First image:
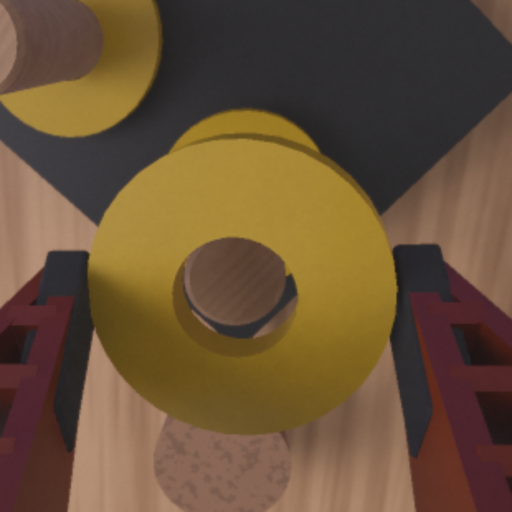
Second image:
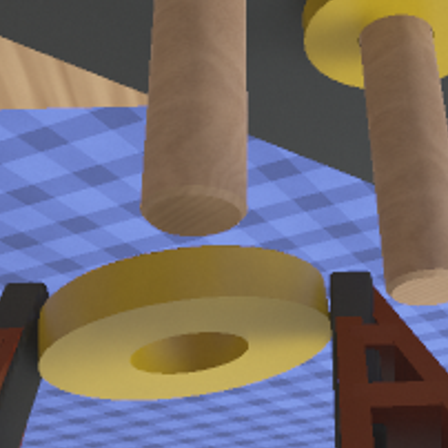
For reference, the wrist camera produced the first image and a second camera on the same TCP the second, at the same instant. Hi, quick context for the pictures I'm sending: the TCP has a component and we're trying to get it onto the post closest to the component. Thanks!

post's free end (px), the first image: (234, 279)
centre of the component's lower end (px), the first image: (240, 283)
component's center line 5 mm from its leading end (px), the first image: (235, 295)
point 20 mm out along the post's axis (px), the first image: (229, 330)
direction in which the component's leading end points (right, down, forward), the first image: [0.25, -0.39, 0.89]
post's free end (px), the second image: (194, 216)
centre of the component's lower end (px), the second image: (186, 305)
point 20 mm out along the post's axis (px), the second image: (189, 363)
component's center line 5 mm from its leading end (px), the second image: (189, 342)
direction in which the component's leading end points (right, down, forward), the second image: [-0.16, -0.79, 0.59]
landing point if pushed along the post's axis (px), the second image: (188, 226)
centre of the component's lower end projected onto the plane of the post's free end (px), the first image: (242, 259)
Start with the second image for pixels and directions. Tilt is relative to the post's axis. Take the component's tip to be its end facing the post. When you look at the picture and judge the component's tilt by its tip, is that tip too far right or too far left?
The tip is too far left.
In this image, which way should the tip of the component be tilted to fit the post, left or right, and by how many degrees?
Right, 6 degrees
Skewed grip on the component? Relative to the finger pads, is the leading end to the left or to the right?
left
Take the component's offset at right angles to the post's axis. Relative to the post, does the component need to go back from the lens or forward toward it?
Forward toward the lens, 3 mm.
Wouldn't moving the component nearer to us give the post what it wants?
Yes
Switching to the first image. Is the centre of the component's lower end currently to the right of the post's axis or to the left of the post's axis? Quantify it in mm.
right, 1 mm
